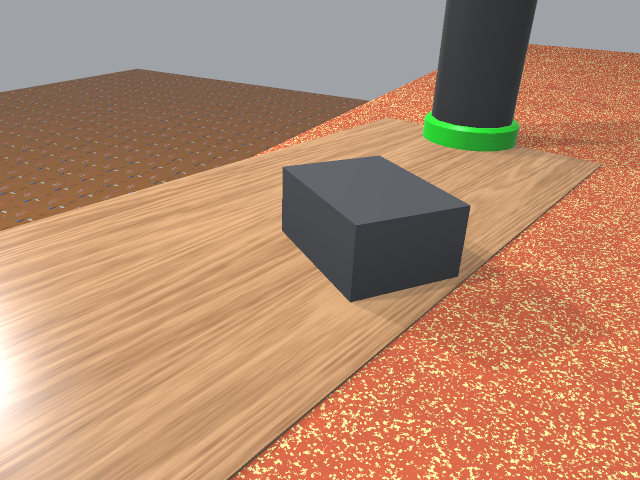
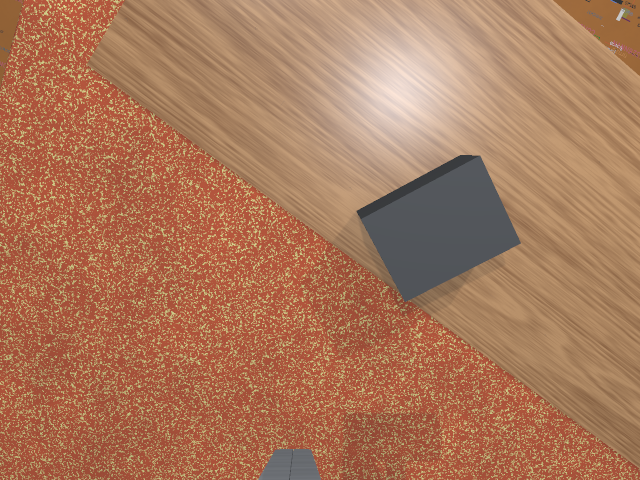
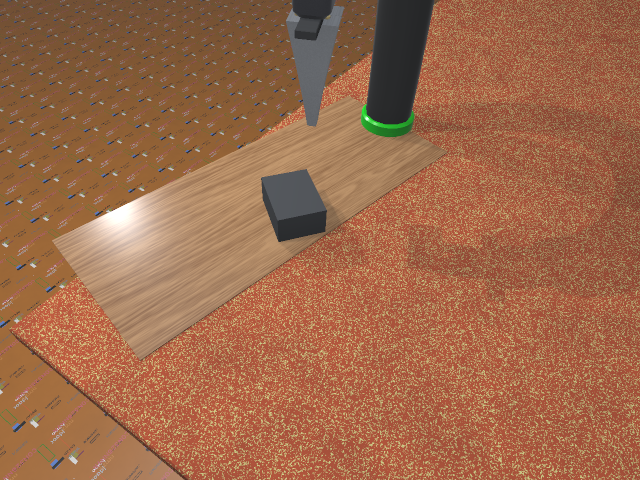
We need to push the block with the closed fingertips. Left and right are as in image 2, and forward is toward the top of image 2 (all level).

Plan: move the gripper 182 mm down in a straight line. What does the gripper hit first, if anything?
Nothing
